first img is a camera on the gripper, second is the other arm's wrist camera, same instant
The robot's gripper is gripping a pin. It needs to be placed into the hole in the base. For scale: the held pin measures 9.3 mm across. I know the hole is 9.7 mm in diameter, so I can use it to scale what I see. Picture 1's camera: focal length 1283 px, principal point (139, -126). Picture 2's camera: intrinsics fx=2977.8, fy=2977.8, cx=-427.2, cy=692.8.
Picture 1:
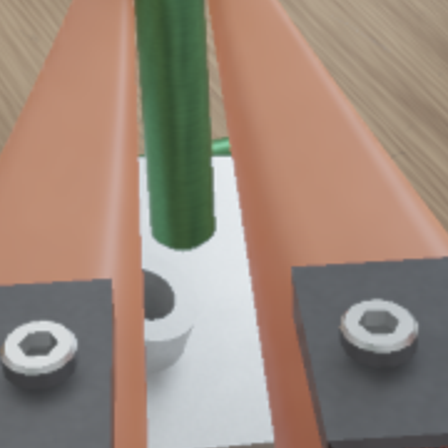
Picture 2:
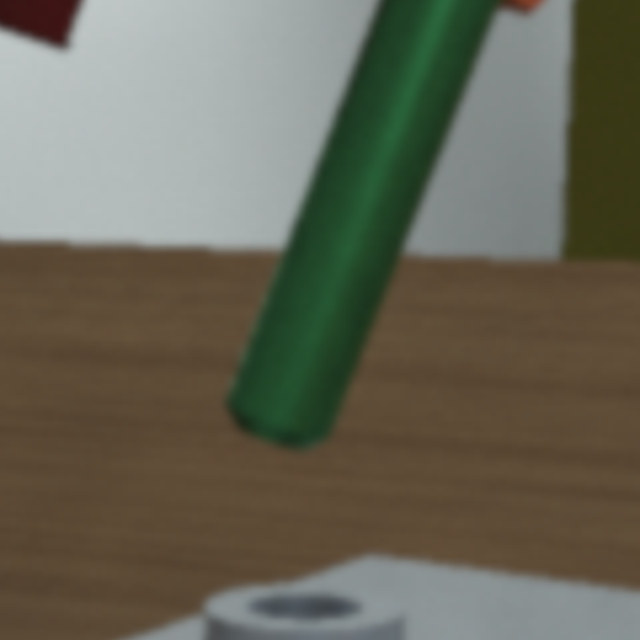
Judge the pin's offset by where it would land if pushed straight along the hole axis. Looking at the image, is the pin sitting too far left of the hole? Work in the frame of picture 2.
Yes

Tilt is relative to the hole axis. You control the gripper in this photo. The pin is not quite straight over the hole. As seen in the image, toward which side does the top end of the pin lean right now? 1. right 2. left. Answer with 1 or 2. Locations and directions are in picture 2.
1
